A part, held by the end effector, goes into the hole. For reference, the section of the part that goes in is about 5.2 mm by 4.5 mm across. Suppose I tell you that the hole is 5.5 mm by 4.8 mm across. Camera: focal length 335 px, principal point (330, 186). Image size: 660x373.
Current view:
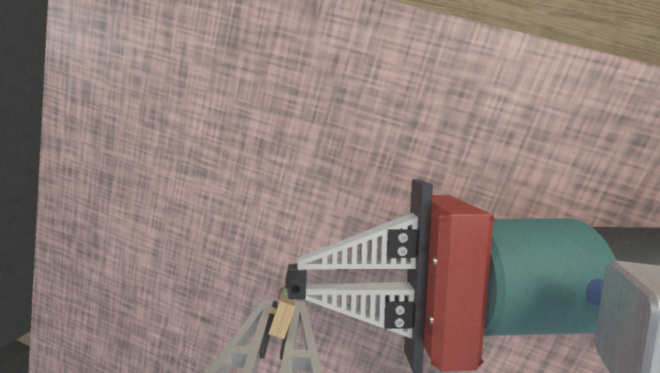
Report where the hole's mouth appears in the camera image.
(295, 289)
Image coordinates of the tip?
(283, 291)
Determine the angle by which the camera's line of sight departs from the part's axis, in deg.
12°
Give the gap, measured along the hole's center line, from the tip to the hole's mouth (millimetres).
1.5 mm
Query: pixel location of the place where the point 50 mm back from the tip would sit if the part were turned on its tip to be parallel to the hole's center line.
(271, 350)
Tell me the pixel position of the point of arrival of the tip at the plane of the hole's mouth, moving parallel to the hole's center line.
(283, 290)
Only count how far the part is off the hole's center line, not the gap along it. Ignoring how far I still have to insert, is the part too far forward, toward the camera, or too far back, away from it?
It's too far back.
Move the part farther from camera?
No
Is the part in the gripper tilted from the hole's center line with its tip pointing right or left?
Left
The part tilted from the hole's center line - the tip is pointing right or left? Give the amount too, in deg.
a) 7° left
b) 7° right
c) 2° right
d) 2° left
d
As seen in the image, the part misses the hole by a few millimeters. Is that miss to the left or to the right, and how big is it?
To the left, 6.3 mm
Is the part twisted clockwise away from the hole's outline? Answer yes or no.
Yes
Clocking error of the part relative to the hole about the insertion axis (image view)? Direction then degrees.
CW 20 deg
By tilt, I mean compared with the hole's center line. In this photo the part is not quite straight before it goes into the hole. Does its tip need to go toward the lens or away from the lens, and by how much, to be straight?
Toward the lens, 15°
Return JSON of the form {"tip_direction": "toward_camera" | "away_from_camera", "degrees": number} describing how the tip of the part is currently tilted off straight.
{"tip_direction": "away_from_camera", "degrees": 15}
